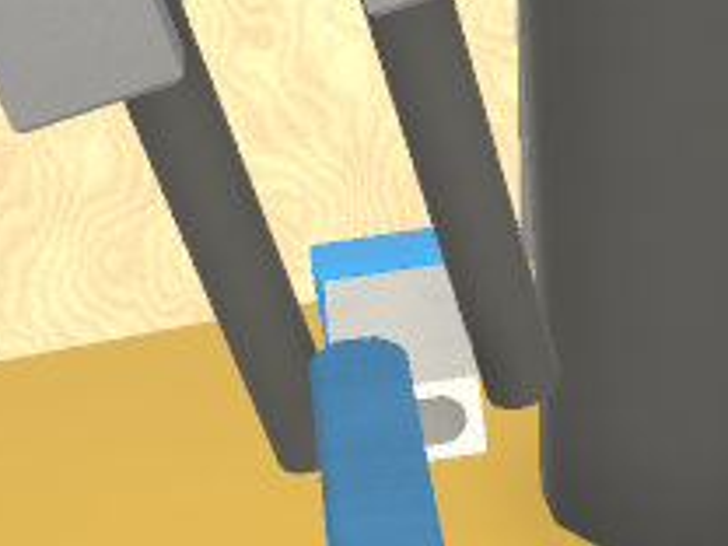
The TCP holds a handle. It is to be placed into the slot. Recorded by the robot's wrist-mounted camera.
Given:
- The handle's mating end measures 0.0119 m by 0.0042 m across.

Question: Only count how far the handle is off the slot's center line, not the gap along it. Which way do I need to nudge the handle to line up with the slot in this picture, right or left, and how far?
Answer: Right, 5.6 mm
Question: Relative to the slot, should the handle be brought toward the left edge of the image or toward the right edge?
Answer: It should be brought toward the right edge.
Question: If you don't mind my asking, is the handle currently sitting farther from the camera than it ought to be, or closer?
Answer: closer
